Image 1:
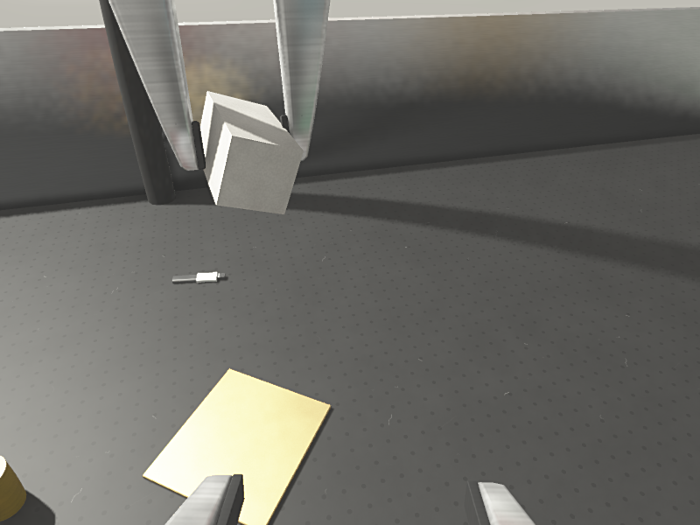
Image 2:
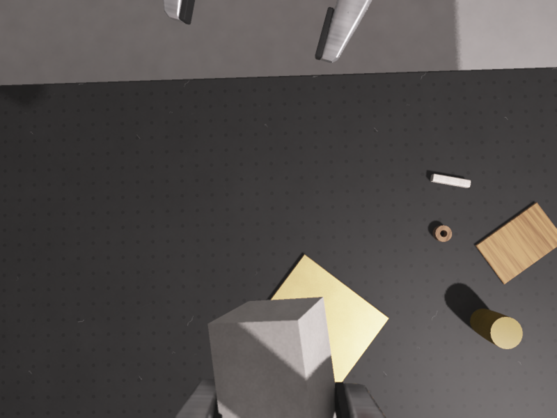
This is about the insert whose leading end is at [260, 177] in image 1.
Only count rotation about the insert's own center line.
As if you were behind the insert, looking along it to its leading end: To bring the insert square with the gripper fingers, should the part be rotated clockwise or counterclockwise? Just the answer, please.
Clockwise
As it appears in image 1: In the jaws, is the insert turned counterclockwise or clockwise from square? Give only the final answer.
Clockwise
